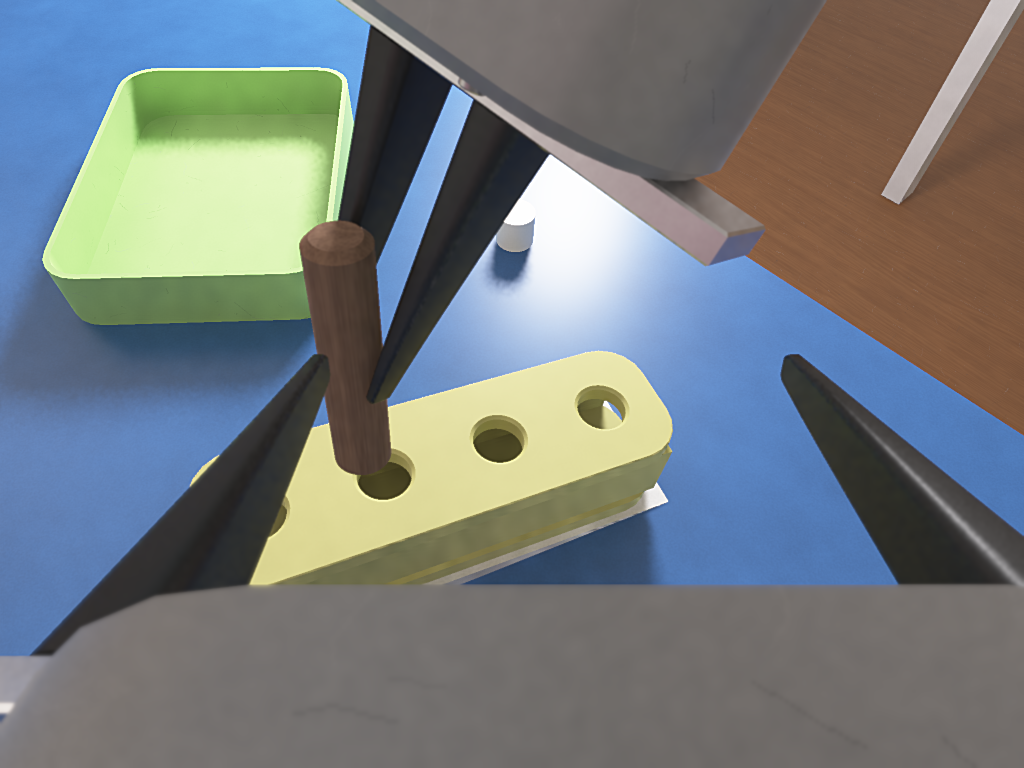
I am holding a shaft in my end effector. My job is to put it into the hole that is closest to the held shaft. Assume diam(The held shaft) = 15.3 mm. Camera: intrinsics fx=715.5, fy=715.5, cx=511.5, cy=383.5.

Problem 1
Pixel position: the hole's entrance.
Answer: (384, 474)
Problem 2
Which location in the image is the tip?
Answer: (363, 457)
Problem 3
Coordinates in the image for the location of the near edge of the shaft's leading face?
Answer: (365, 473)
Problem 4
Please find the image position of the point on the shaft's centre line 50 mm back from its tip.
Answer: (346, 317)
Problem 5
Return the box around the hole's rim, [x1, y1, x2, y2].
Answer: [356, 450, 411, 498]
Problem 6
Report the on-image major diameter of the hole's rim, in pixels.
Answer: 56 px
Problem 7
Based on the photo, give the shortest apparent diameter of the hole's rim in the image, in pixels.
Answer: 47 px
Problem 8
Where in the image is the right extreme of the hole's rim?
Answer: (411, 470)
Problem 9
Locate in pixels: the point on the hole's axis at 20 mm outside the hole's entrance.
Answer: (381, 437)
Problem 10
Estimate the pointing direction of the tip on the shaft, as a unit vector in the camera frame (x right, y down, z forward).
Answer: [-0.07, 0.71, 0.71]
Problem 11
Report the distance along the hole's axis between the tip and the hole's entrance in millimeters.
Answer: 19.7 mm
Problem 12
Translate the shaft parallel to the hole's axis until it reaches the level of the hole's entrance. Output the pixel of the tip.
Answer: (367, 492)
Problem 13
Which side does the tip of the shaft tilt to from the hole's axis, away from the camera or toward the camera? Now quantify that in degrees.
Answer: toward, 7 deg
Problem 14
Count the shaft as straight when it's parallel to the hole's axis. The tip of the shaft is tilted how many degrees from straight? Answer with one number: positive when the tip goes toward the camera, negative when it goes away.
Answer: +7°
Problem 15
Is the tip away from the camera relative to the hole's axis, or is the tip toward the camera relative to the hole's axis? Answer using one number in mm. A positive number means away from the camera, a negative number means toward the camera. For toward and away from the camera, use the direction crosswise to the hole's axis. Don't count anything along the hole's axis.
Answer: -5.8
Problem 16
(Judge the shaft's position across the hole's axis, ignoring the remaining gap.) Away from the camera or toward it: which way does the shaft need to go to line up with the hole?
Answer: away
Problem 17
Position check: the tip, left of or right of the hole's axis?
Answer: left
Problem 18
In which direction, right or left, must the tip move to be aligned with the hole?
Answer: right
